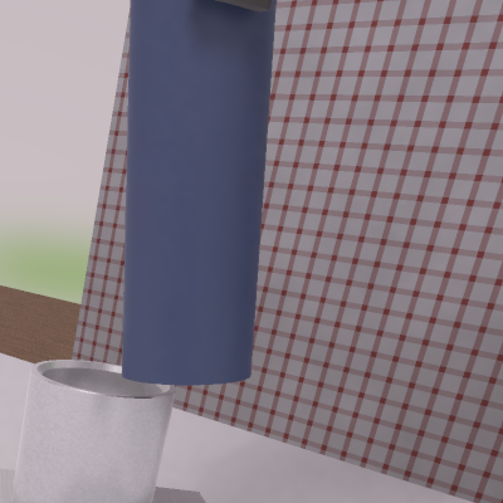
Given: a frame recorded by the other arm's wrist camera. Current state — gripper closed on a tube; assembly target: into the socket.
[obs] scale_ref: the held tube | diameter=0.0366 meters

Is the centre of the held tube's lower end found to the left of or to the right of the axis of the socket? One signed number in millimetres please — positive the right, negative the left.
25

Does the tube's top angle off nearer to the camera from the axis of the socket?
No

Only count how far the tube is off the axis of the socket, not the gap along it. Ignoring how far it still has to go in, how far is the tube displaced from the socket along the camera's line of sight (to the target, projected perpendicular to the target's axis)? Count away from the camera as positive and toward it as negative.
-29 mm

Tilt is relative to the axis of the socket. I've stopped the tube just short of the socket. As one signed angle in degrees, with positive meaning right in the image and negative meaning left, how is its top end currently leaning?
-9.2°

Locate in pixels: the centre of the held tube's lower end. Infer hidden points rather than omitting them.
(184, 374)

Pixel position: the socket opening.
(102, 376)

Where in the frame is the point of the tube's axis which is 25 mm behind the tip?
(188, 288)

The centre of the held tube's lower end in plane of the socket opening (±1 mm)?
No

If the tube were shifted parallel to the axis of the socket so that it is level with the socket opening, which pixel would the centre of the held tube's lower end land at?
(177, 409)

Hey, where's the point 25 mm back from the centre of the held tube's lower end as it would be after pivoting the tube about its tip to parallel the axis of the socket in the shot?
(203, 289)
